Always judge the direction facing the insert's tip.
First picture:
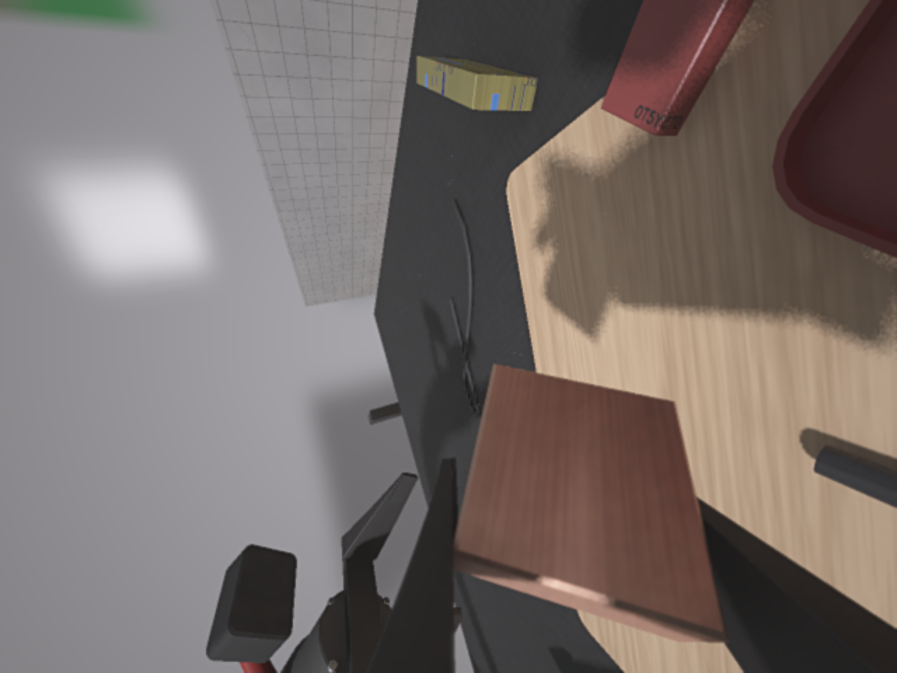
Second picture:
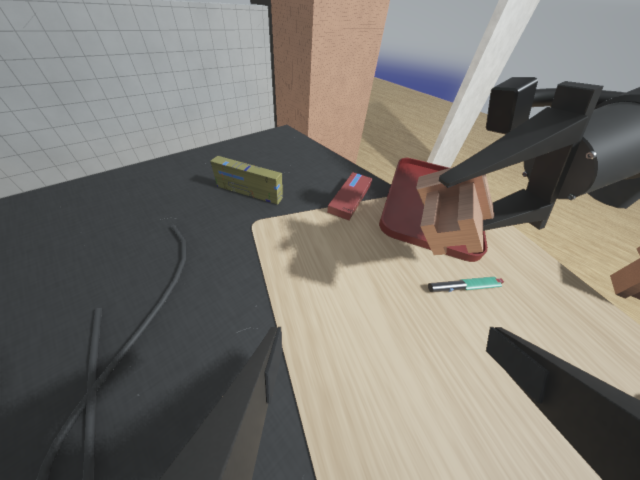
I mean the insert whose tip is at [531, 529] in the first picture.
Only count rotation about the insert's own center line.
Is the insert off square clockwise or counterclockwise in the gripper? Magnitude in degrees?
15° counterclockwise
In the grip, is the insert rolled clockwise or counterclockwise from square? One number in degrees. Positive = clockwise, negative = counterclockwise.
-15
